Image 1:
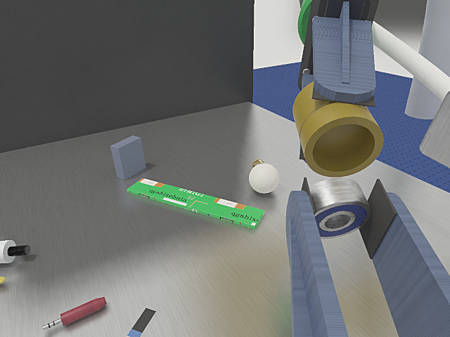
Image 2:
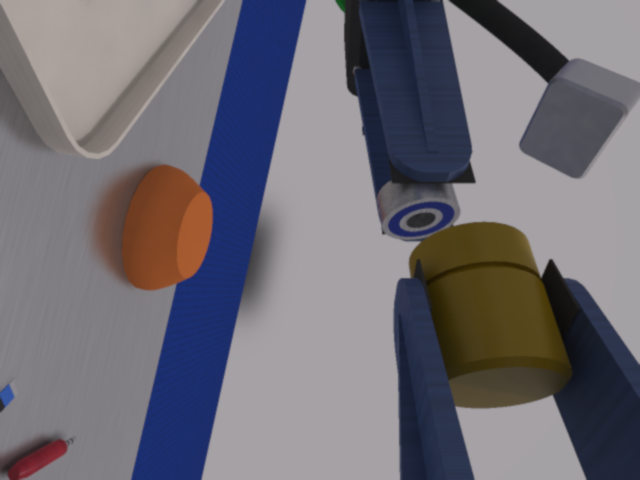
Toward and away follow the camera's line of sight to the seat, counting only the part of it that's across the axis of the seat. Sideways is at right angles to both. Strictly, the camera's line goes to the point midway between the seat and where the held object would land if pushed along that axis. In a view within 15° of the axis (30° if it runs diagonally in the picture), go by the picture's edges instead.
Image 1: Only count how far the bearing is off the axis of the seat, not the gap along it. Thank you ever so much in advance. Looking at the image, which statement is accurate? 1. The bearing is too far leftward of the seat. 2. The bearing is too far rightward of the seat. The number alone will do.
1
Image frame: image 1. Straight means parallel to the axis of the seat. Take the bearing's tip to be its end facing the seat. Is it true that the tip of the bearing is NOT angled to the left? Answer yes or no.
no
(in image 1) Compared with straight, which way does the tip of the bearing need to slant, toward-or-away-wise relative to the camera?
Away from the camera
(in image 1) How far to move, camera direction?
3 mm toward the camera.
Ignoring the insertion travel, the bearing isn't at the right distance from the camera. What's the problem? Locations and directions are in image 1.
It's too far from the camera.
